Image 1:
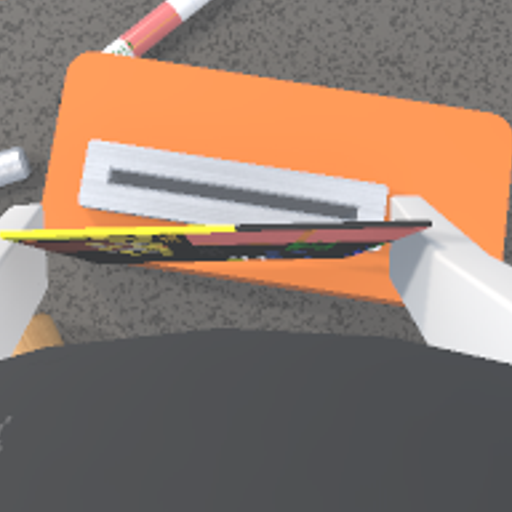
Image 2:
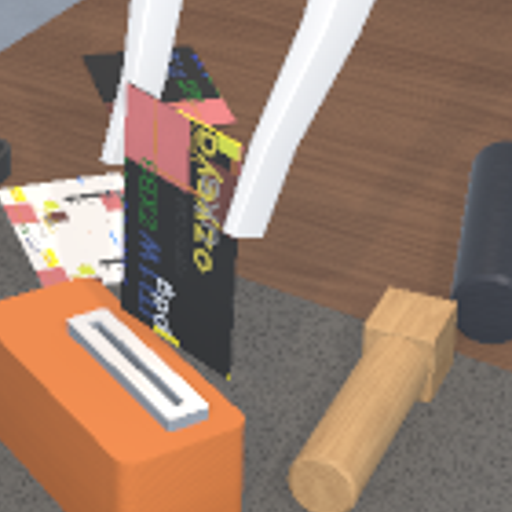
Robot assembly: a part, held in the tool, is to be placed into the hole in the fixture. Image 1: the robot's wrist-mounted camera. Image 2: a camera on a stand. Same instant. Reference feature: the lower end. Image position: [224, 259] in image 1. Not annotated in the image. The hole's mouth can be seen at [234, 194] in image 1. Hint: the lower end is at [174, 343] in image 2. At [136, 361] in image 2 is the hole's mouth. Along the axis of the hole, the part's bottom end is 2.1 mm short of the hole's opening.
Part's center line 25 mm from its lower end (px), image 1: [222, 253]
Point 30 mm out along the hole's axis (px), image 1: [238, 176]
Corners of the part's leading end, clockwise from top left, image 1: [107, 260], [341, 254], [341, 258], [107, 264]
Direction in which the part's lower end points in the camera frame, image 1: [-0.01, 0.17, 0.99]
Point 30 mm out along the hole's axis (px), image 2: [136, 282]
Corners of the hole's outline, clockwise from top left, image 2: [90, 322], [98, 320], [184, 402], [176, 404]
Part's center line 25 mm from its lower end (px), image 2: [176, 279]
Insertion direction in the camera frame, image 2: [-0.03, 0.90, 0.43]
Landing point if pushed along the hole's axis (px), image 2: [174, 348]
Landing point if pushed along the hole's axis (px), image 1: [224, 259]
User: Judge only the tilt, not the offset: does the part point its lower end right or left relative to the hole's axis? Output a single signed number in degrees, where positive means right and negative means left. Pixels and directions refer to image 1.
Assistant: 2
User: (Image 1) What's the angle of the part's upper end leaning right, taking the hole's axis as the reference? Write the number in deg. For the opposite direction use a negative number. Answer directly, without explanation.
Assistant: -2
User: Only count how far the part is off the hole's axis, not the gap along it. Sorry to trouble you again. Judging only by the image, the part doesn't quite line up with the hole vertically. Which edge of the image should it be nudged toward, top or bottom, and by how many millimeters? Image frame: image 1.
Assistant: Top, 14.4 mm
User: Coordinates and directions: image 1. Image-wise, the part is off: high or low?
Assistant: Low
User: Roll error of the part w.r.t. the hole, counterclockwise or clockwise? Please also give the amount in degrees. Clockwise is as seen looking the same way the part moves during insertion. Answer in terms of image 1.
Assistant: Counterclockwise, 10°
